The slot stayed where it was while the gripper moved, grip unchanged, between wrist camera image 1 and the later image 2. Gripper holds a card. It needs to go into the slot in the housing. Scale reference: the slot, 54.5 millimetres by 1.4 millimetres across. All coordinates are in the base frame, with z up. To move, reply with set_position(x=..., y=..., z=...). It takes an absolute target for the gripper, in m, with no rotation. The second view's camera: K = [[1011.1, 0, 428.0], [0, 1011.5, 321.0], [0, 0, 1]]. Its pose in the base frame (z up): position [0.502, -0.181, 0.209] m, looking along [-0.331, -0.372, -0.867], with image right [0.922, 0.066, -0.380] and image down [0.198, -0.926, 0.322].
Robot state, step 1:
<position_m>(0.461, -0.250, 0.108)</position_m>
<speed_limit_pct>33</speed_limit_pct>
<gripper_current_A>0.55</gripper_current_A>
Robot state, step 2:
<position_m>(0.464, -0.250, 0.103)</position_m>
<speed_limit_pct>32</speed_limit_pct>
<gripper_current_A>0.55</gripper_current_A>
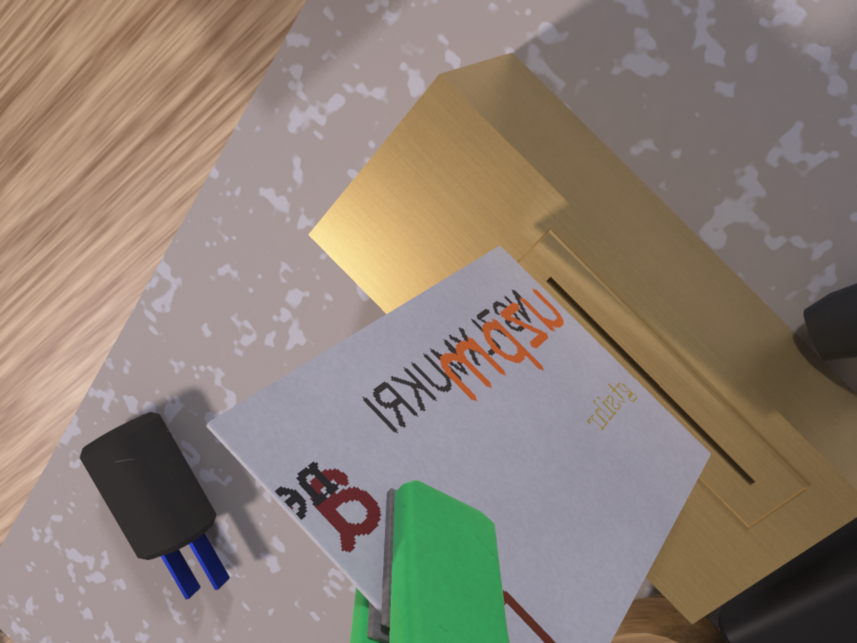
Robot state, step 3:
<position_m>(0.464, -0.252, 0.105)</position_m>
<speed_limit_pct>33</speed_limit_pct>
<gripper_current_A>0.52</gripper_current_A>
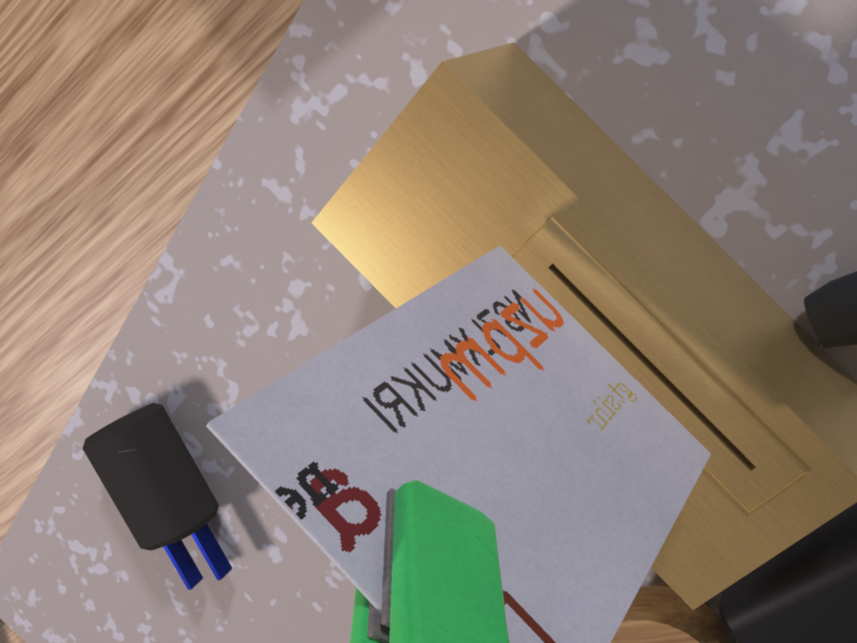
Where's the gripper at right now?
(0.464, -0.252, 0.105)
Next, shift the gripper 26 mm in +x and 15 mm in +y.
set_position(x=0.490, y=-0.237, z=0.105)
